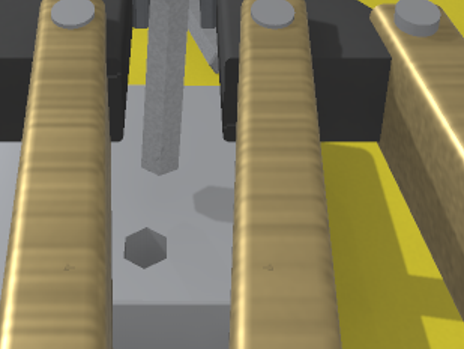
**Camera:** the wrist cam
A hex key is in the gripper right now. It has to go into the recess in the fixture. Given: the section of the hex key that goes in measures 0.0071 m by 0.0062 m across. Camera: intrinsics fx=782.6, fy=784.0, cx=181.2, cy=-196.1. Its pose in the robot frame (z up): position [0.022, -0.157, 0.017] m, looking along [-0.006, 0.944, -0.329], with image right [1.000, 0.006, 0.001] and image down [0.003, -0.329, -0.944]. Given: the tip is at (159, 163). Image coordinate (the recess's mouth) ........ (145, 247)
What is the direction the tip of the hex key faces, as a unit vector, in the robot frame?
[-0.06, -0.09, -0.99]
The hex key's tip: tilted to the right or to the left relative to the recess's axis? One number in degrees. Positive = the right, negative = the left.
-4
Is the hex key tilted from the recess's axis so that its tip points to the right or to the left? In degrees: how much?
left, 4°
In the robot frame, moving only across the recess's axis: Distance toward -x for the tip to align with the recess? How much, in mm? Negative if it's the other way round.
2
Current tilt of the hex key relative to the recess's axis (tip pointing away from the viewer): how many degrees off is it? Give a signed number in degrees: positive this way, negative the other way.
-5
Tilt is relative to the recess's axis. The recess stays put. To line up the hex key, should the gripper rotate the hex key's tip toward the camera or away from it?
Rotate the tip 5° away from the camera.
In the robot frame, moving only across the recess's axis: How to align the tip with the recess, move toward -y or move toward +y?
-y
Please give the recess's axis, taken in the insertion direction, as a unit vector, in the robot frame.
[0.00, 0.00, -1.00]
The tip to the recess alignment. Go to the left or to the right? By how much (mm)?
left, 3 mm
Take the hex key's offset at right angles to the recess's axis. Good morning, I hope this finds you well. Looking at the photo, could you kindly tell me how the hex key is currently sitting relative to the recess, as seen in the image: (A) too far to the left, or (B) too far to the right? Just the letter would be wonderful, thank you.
B
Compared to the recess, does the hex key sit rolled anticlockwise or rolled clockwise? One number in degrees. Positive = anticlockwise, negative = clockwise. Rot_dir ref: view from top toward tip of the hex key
0
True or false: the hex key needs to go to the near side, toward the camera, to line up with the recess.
True
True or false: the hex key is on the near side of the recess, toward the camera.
False
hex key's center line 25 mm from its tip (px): (167, 29)
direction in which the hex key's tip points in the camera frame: [-0.06, 0.97, 0.24]
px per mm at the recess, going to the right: 6.3
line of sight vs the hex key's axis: 51°
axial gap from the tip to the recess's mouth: 6 mm
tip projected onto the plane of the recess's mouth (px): (160, 193)
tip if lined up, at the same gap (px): (145, 215)
